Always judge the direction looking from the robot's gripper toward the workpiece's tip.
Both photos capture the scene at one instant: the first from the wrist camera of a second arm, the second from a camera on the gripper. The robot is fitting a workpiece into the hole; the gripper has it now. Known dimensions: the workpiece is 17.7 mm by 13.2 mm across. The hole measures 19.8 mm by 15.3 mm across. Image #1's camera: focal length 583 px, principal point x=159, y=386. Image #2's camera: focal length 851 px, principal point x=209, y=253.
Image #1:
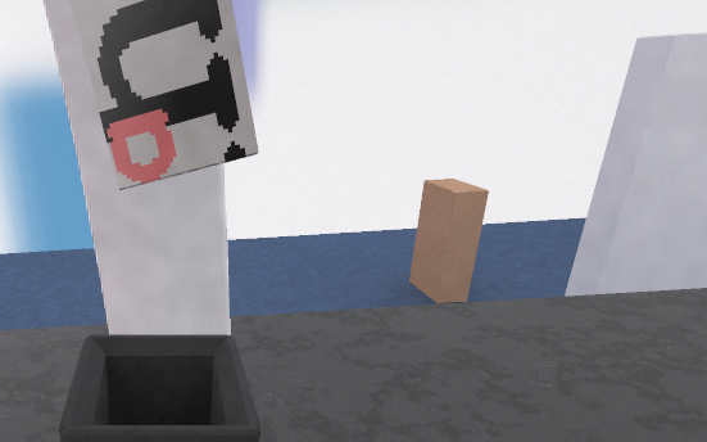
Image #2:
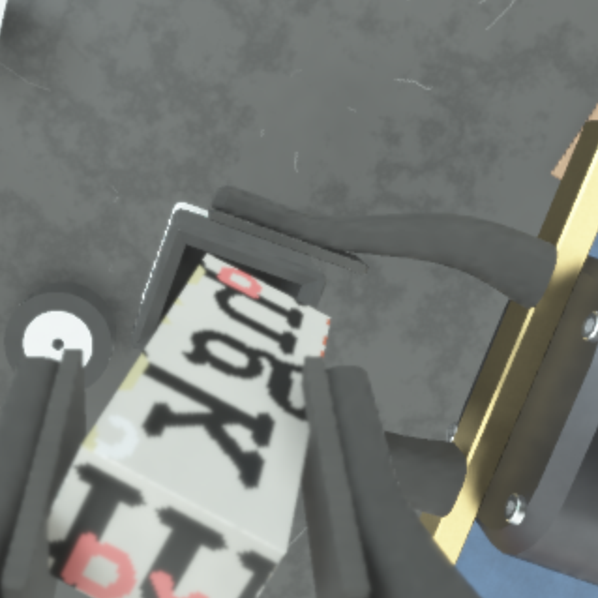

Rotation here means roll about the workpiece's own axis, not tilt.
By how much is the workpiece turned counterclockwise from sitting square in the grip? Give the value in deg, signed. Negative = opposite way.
-23
